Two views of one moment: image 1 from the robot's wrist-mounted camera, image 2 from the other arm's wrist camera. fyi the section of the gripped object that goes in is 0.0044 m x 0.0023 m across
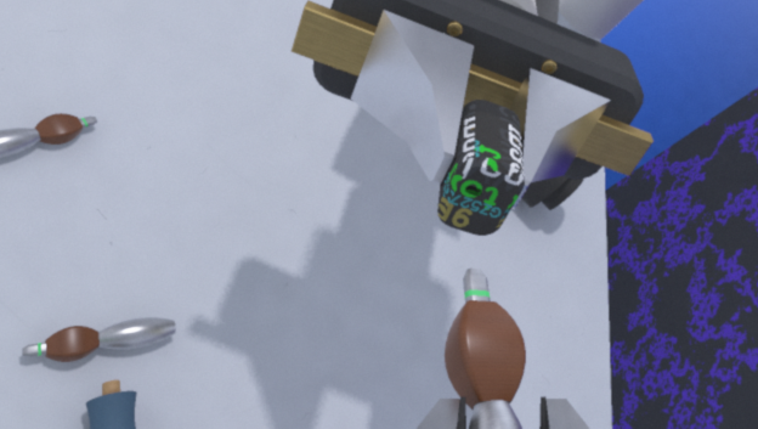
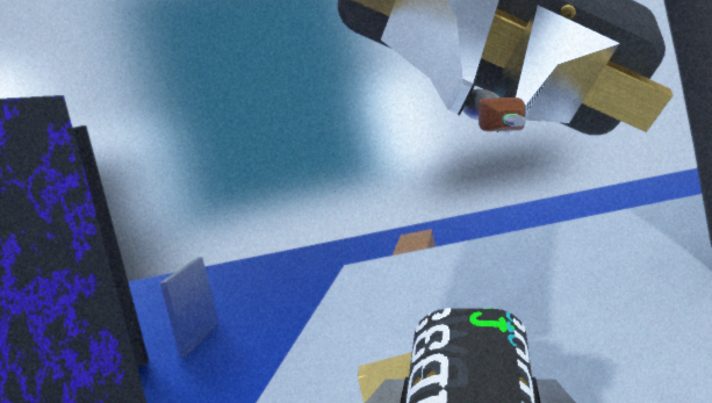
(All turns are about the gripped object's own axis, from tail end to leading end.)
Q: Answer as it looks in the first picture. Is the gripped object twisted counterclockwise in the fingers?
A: No
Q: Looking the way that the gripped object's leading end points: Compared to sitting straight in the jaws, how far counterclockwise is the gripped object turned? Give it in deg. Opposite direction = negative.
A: -24
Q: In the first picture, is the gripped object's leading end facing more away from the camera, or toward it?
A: Away
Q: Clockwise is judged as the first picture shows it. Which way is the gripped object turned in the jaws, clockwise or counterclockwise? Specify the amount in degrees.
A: 24 degrees clockwise
